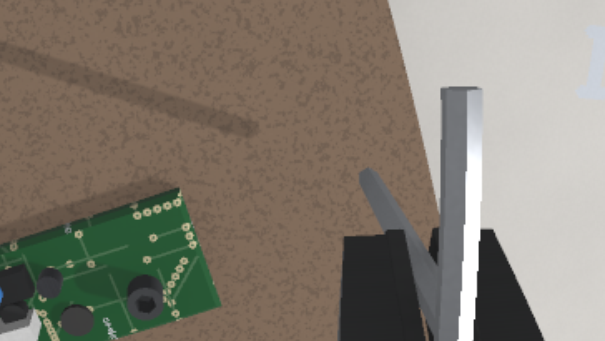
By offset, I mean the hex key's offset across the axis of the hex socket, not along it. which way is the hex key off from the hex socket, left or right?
right
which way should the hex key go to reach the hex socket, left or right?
left
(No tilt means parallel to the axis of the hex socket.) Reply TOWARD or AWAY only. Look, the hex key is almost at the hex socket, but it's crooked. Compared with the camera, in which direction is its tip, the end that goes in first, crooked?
AWAY
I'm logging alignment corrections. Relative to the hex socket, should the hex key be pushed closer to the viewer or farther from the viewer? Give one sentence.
It should be pushed farther from the viewer.
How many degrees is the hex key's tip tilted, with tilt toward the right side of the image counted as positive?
8°
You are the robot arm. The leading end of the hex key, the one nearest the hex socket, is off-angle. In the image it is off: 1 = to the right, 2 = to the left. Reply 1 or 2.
1
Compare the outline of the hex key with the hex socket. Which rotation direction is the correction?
Counterclockwise
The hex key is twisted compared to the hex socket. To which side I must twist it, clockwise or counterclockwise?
Counterclockwise
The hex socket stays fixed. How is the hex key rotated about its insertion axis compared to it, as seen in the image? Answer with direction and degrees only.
clockwise 15 degrees
